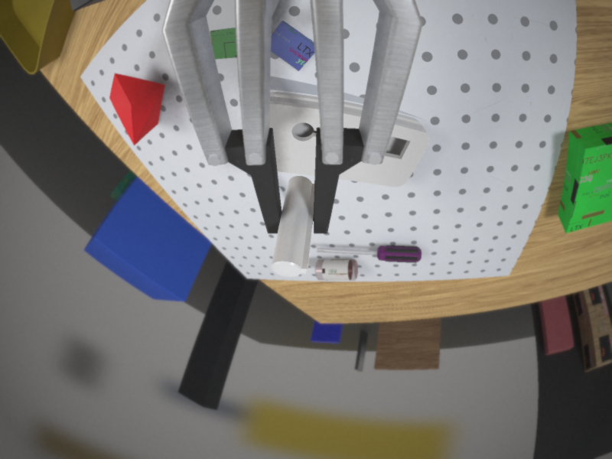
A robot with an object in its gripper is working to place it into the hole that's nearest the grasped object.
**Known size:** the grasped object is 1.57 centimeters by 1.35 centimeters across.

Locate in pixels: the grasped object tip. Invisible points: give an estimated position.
(300, 184)
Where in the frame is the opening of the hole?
(303, 132)
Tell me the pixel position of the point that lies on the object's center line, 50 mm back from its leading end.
(287, 265)
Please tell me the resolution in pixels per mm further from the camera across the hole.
1.2
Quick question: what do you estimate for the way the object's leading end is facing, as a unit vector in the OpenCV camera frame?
[0.10, -0.80, 0.59]
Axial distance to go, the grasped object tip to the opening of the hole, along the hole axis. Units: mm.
44 mm
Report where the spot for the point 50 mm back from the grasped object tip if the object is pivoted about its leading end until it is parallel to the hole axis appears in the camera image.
(298, 266)
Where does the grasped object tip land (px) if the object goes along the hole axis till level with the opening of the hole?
(301, 138)
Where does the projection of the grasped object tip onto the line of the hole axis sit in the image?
(302, 177)
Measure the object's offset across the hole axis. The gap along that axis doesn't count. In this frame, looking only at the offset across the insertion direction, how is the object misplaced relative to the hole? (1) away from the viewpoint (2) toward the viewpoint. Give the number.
1
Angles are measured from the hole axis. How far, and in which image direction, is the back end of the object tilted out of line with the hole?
6° to the left
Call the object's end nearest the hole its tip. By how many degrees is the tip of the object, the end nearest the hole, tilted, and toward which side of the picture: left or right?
6° to the right
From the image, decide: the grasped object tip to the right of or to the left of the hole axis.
left
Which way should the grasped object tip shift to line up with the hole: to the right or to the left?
right
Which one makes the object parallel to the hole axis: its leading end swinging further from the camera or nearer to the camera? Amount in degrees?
nearer, 1°
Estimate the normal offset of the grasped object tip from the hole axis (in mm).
5 mm
